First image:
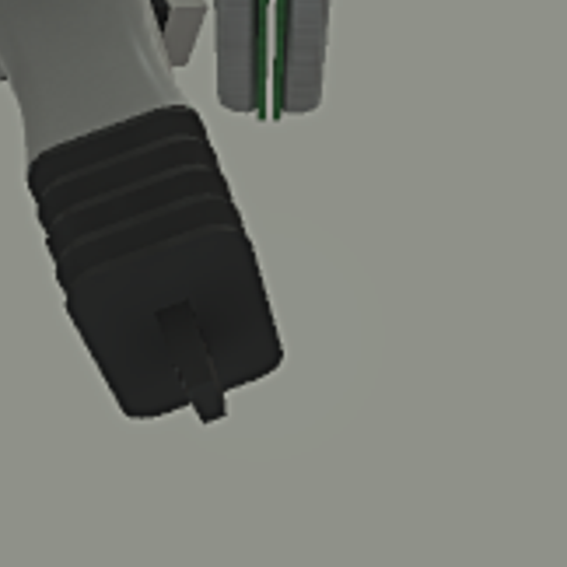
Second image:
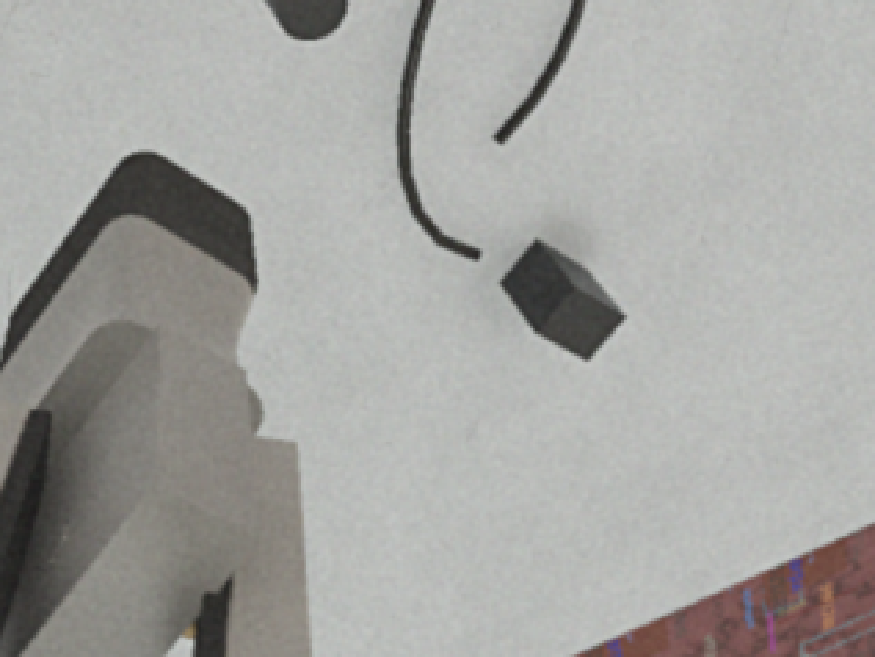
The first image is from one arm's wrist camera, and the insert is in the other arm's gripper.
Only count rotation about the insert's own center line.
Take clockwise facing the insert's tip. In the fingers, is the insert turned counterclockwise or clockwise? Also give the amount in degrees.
27° counterclockwise
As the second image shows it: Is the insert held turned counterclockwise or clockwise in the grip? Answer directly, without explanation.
clockwise
